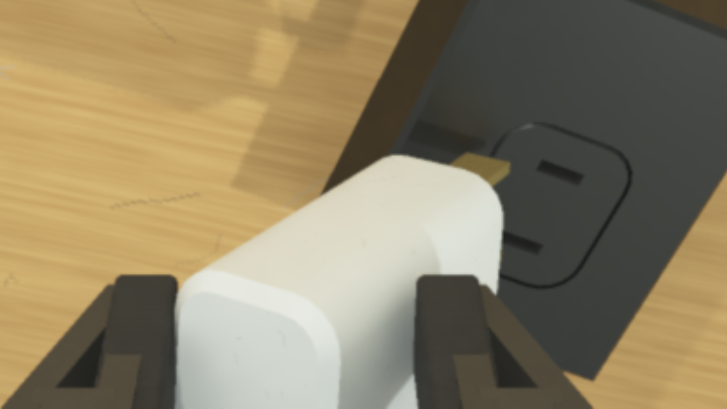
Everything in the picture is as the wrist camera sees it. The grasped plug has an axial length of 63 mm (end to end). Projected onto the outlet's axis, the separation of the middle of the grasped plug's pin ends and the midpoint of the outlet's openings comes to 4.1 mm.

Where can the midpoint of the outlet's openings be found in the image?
[539, 208]
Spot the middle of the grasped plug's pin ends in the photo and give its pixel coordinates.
[484, 206]
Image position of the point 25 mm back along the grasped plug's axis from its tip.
[409, 267]
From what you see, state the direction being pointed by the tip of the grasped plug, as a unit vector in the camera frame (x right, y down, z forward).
[0.49, -0.12, 0.86]
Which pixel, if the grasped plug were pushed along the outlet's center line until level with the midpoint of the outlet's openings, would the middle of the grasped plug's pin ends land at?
[480, 189]
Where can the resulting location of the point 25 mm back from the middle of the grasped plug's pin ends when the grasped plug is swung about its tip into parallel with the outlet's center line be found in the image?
[514, 325]
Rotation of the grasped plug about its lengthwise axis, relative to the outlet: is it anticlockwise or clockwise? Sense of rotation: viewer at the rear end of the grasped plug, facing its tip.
Anticlockwise
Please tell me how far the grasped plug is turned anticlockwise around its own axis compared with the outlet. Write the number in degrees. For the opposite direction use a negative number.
23
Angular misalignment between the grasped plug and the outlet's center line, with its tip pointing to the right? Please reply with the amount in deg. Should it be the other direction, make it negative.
25
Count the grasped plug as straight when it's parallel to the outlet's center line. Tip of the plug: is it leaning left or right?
Right.
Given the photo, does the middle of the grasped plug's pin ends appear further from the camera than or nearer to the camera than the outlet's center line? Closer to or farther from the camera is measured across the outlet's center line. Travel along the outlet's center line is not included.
Nearer
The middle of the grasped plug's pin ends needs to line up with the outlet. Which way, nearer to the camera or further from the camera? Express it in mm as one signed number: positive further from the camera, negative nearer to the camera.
5.5
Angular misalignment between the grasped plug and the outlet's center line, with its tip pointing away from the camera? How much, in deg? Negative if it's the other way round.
23
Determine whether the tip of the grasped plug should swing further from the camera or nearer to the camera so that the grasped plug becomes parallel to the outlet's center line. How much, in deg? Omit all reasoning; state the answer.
Nearer, 23°
